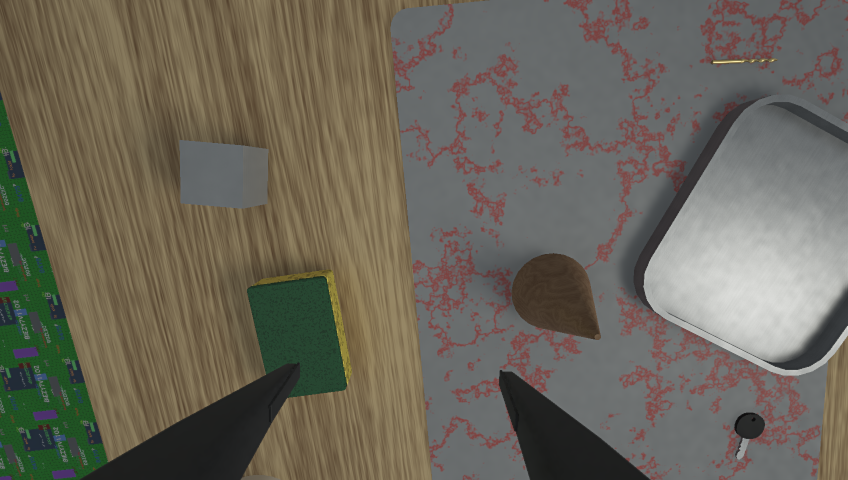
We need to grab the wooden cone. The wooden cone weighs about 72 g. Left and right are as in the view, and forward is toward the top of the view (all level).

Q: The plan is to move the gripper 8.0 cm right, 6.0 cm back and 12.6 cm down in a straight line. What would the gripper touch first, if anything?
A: Nothing
